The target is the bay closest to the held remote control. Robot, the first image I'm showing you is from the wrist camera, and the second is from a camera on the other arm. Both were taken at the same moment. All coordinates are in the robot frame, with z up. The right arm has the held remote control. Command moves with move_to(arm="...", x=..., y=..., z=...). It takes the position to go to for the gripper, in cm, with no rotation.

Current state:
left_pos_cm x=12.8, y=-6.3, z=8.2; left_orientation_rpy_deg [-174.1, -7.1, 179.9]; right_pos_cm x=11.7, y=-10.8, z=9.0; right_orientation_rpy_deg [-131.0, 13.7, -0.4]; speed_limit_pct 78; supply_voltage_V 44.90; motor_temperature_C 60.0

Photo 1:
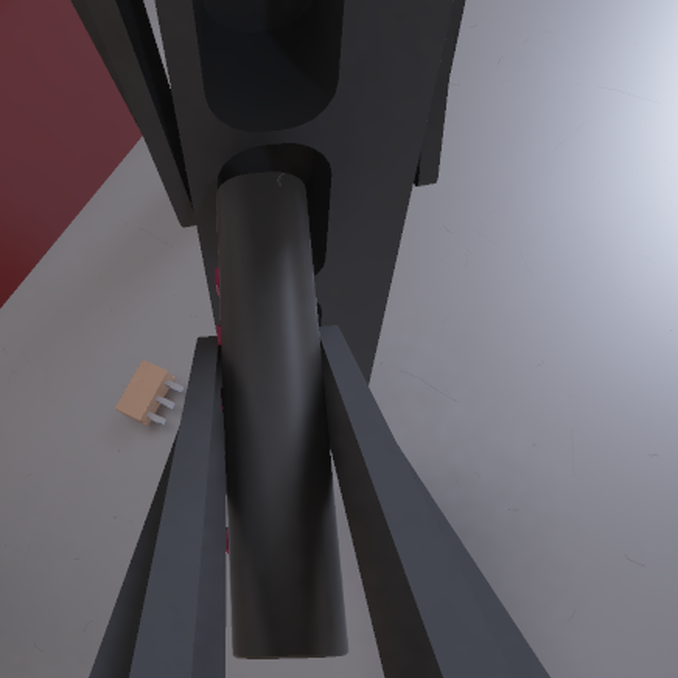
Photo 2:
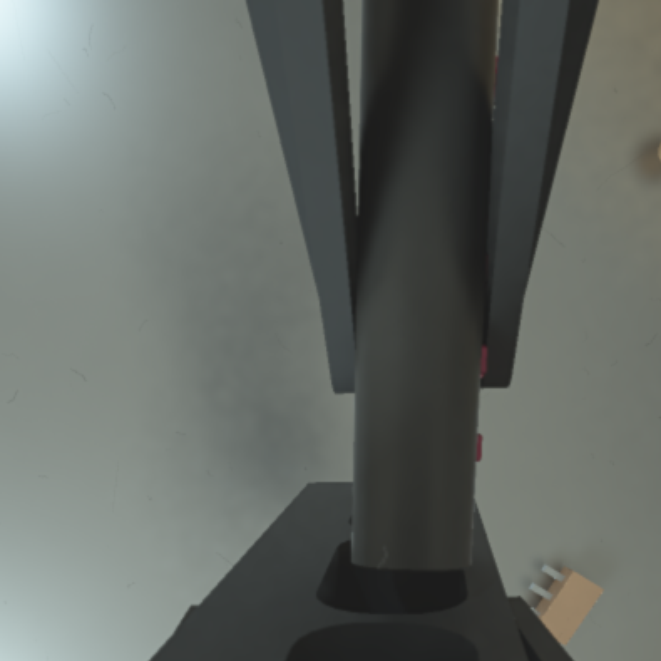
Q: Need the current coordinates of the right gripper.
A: x=11.7, y=-10.8, z=9.0
